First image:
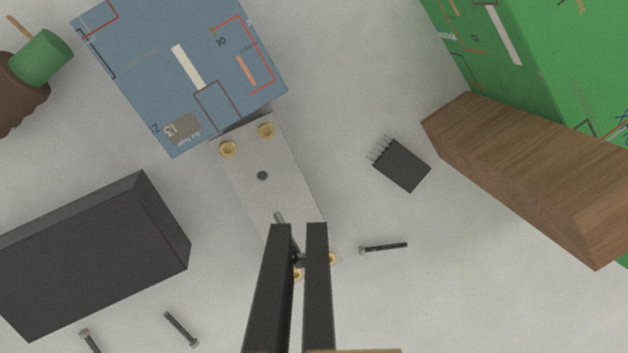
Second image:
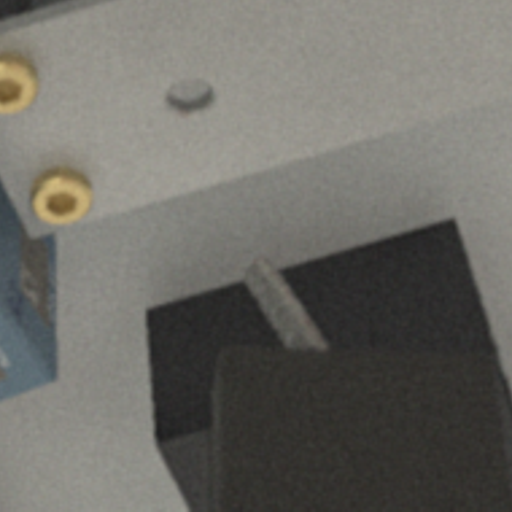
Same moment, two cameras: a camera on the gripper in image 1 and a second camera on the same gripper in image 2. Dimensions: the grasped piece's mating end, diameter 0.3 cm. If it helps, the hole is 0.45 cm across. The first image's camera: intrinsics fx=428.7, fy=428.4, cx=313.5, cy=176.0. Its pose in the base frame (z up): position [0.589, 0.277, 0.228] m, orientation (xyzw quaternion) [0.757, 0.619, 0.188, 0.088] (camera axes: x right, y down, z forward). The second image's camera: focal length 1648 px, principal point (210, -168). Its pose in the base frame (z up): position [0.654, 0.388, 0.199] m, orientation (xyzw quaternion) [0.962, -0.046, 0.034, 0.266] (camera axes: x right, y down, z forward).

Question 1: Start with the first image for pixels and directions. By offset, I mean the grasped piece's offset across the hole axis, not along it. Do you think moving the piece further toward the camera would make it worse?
No
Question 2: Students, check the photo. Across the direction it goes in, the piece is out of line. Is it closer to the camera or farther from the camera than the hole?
Farther
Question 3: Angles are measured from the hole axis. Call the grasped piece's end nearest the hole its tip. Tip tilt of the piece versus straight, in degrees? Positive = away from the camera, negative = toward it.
-15°
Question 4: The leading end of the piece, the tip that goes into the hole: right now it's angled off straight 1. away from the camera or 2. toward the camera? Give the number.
2
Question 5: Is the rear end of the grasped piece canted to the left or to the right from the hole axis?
Right
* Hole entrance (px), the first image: (262, 176)
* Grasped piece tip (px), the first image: (276, 214)
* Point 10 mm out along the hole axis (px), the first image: (264, 185)
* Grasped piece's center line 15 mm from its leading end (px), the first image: (290, 241)
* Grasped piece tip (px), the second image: (257, 270)
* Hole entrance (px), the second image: (190, 98)
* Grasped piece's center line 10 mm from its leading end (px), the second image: (298, 334)
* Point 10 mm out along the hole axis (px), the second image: (197, 162)
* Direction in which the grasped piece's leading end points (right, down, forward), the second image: [-0.33, -0.31, 0.89]
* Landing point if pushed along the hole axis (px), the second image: (227, 76)
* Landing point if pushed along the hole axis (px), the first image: (270, 184)
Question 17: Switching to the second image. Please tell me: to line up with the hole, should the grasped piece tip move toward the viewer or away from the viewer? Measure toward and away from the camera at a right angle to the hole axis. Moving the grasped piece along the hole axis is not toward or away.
Away
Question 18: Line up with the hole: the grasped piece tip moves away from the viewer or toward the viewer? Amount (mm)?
Away, 2 mm
